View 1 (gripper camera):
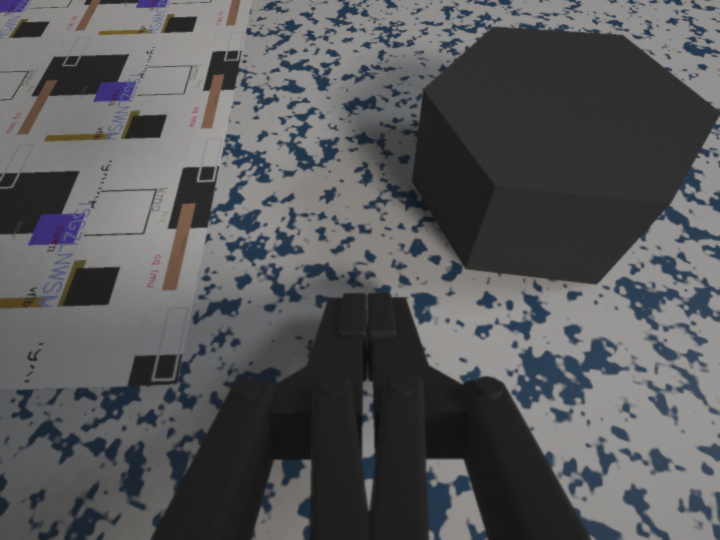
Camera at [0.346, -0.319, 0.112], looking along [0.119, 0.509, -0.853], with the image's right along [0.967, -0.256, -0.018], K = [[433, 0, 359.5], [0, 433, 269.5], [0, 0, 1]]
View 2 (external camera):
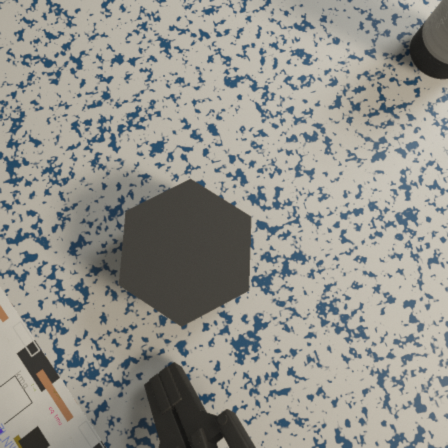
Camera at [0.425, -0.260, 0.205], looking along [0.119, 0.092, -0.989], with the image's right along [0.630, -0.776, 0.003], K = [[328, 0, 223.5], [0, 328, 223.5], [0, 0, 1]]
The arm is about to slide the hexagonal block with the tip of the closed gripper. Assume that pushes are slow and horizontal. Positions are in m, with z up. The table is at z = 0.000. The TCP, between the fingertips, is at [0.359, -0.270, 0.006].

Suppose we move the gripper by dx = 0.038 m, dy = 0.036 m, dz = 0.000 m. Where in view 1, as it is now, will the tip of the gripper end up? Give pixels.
[452, 189]

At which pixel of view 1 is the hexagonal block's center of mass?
[543, 152]

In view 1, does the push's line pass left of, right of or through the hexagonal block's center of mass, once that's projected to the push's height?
Left of it

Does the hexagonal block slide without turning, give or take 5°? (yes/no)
no

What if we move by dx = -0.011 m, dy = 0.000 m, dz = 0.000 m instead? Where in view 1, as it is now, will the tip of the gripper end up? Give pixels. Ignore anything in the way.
[326, 325]
